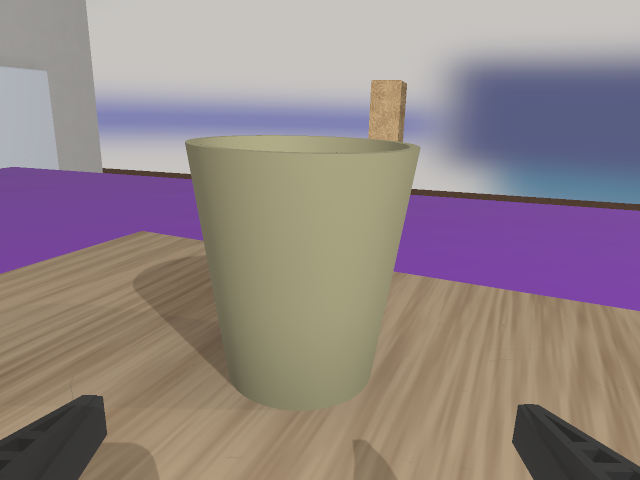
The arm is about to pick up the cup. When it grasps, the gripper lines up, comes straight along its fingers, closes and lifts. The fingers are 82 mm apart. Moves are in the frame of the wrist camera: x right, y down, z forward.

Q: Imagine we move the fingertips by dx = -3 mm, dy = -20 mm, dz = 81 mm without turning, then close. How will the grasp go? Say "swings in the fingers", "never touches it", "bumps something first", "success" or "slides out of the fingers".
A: success
